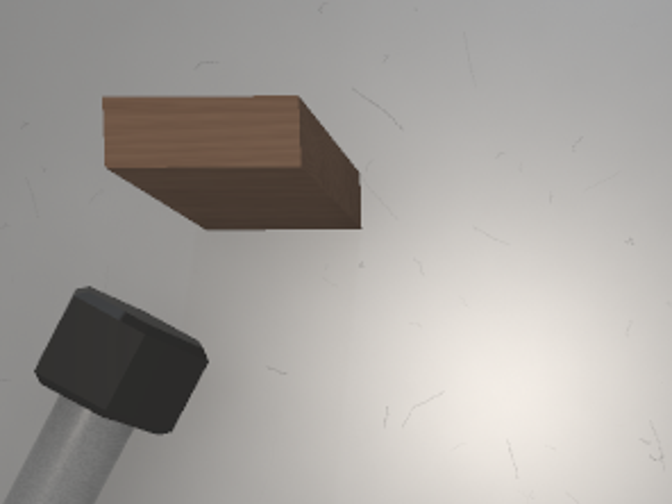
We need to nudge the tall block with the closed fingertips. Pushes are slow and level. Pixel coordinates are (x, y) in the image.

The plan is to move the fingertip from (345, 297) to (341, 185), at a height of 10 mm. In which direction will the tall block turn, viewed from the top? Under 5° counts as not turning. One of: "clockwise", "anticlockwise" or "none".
anticlockwise

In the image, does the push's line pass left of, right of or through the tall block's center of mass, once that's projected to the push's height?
Right of it

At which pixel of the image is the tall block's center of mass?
(247, 170)
